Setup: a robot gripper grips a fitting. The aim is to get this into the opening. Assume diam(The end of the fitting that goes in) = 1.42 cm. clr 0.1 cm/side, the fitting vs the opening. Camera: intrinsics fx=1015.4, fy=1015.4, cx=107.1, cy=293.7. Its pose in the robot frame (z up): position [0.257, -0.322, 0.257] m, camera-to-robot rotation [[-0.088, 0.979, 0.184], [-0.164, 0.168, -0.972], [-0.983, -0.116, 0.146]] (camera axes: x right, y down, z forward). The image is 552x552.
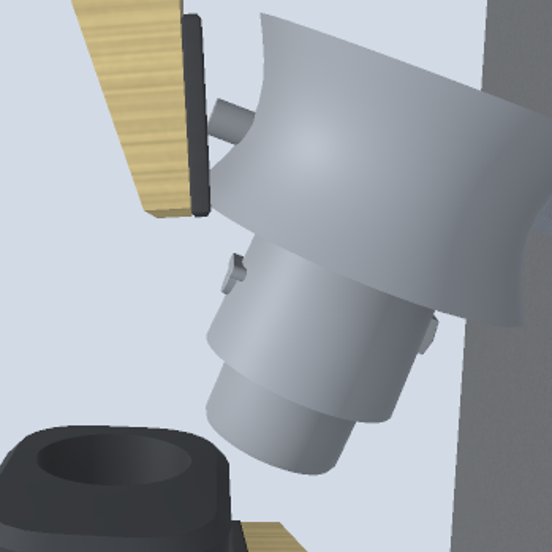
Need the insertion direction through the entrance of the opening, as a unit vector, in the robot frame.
[1.00, 0.00, -0.08]
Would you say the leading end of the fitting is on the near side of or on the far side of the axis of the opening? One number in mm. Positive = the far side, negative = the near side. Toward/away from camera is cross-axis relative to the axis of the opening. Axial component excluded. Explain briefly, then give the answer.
Tip at [268, 438], opening at [113, 457]
Gap along the axis ≈ 3.1 mm
Pushed straight in, it lands at [267, 467]
Its miss has a component of 3.4 px to the near side
Scale that way ≈ 3.23 px/mm
Offset = 3.4 / 3.23 = 1.1 mm
Answer: -1.1
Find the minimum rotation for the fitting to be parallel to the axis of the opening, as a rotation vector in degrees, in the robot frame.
[0, 20, 3]
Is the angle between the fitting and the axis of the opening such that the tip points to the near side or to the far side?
Far side
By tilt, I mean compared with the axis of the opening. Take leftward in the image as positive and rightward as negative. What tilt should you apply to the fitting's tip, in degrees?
-20°
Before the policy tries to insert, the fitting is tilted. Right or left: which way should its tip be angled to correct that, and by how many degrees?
Right, 20 degrees
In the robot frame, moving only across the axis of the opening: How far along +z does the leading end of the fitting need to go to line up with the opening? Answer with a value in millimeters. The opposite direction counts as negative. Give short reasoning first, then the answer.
Move right ≈ -15.8 mm, along [-0.08, -0.08, -0.99]
Move to the far side ≈ 1.1 mm, along [0.01, -1.00, 0.08]
z: -15.8 × -0.99 + 1.1 × 0.08 = 15.7 mm
Answer: 15.7
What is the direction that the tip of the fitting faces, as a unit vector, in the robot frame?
[0.96, -0.06, 0.27]
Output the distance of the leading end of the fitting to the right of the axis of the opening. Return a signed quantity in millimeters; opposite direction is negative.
15.8
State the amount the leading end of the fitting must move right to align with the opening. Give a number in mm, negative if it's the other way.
-15.8
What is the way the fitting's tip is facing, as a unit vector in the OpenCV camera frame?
[-0.34, 0.90, 0.27]
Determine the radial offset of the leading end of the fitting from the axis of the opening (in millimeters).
15.9 mm
